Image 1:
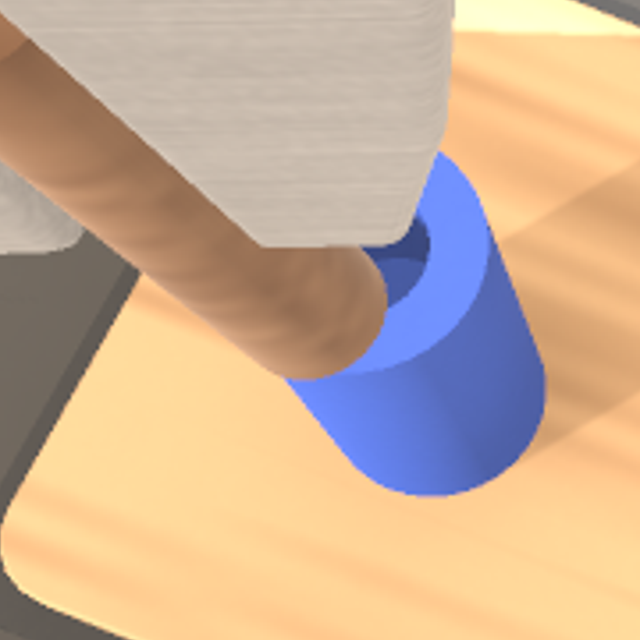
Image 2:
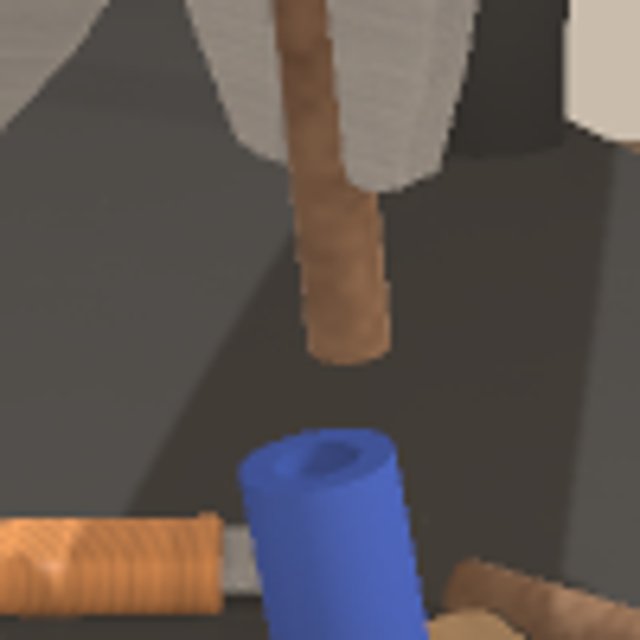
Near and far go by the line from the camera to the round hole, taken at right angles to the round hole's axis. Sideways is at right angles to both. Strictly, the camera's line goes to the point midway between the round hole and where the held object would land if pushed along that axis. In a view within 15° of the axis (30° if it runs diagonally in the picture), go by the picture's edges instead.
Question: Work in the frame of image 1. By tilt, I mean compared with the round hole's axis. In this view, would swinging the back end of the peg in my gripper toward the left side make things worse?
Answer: Yes

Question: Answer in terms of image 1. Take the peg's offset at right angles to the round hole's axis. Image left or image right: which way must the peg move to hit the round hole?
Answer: Image right

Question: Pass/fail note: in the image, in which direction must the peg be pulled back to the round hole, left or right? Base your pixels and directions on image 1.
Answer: Right

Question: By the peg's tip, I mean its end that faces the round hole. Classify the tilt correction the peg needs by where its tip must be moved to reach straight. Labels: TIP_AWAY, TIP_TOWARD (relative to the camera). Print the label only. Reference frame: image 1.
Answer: TIP_AWAY

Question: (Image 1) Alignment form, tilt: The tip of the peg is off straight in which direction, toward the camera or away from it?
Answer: The tip is off straight by 5° toward the camera.

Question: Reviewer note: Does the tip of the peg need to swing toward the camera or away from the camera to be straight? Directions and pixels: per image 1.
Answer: The tip needs to swing 5° away from the camera.

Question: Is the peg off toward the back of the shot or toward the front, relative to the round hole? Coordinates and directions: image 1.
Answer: Toward the front

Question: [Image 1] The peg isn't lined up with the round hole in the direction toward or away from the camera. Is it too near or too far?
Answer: Too near

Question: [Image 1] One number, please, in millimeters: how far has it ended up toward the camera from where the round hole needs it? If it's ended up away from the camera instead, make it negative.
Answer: +5.6 mm
